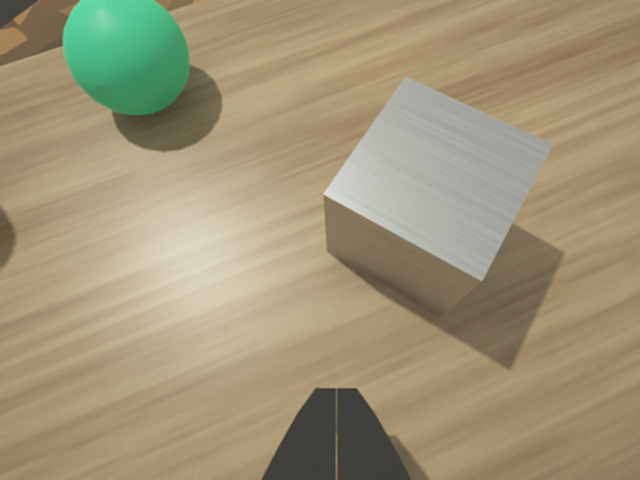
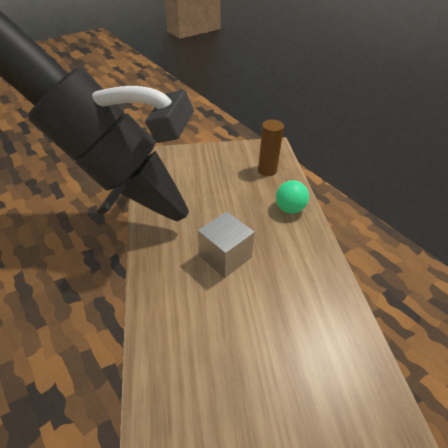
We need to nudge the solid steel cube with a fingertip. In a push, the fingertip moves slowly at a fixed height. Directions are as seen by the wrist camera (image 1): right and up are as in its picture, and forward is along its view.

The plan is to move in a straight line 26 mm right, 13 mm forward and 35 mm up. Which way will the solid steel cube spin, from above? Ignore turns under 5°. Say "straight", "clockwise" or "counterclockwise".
counterclockwise

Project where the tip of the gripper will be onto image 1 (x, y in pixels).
(432, 262)

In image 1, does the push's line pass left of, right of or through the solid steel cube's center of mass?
Right of it
